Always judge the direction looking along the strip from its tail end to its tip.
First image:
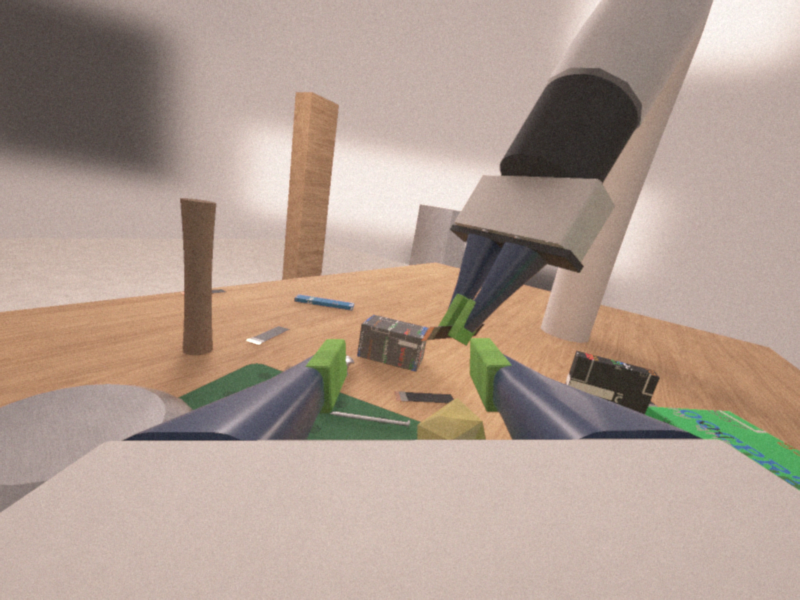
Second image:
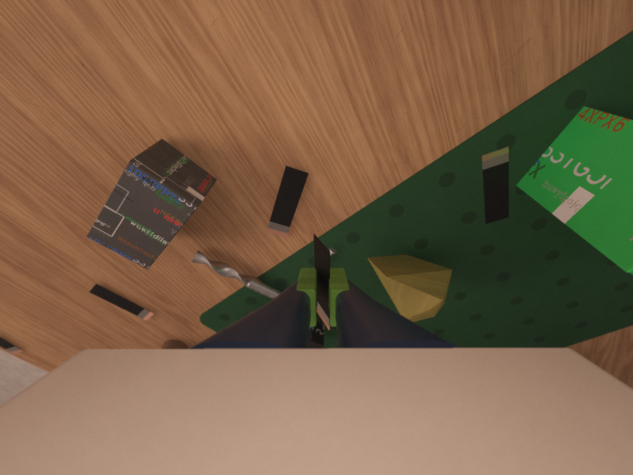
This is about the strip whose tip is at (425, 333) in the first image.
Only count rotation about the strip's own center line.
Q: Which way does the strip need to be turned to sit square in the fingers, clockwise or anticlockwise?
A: clockwise
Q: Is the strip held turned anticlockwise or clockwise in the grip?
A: anticlockwise
